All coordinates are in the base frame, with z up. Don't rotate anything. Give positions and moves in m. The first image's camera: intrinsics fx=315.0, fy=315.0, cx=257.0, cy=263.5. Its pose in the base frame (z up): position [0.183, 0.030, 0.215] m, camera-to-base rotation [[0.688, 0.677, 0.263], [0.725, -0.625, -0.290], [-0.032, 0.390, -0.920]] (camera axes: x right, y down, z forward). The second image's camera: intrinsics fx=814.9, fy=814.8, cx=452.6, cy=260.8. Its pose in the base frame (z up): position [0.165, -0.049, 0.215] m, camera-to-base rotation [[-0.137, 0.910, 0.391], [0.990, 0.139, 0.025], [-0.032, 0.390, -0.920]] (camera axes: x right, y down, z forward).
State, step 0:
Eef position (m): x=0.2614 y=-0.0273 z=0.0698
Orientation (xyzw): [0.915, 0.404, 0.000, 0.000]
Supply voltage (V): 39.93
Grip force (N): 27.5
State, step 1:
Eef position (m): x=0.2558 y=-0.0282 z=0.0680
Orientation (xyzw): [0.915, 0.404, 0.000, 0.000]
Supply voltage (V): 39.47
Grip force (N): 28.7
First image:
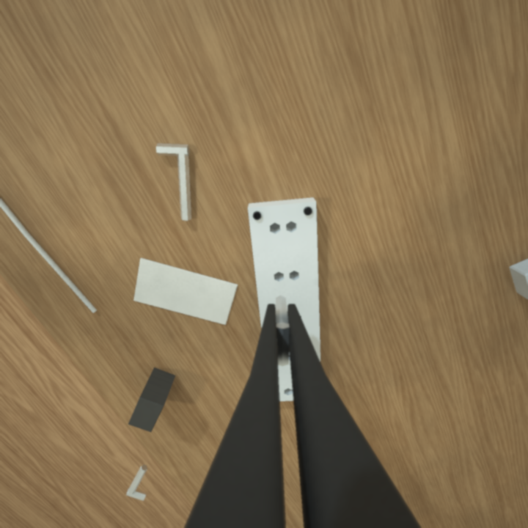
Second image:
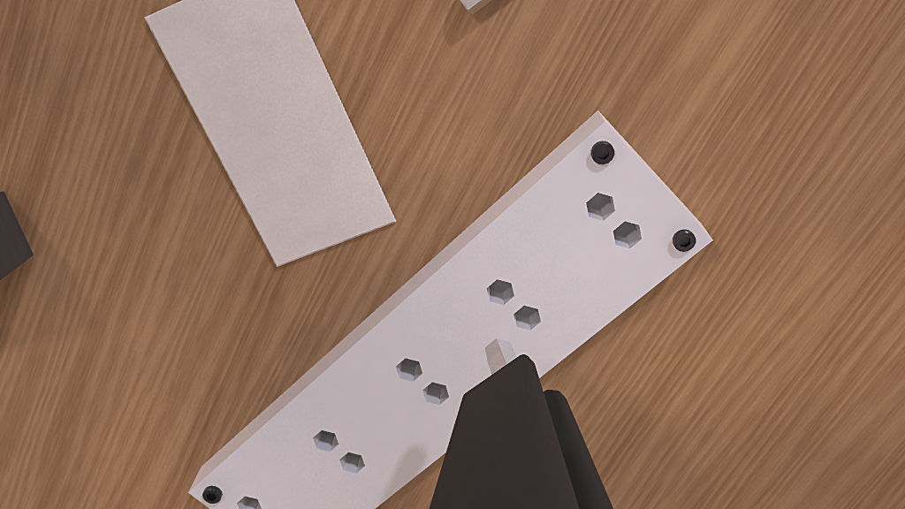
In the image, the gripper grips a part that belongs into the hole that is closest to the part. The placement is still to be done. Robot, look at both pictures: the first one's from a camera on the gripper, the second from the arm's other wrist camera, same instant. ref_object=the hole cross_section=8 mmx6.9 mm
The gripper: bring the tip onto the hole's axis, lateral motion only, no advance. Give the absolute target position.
x=0.2546 y=-0.0273 z=0.0680
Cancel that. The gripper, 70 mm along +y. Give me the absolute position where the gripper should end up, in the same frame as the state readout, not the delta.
x=0.2558 y=0.0418 z=0.0680
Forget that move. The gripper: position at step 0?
x=0.2614 y=-0.0273 z=0.0698
